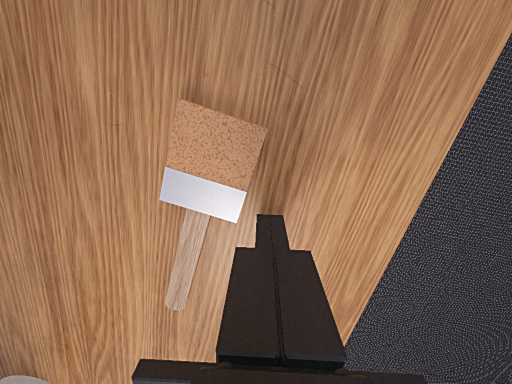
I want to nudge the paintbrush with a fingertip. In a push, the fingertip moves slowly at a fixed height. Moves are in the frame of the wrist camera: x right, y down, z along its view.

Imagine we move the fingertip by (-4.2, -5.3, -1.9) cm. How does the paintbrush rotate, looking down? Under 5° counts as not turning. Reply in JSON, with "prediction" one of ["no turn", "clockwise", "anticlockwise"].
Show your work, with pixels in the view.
The push goes from (269, 221) to (210, 149).
In the view, it goes mostly up.
The center of mass is at (202, 203).
The push's line passes right of the center of mass.
Pushing up, right of the center of mass, turns it counterclockwise.
Answer: {"prediction": "anticlockwise"}

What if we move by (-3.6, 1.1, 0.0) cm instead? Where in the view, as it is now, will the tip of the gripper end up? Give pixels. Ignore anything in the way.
(223, 235)
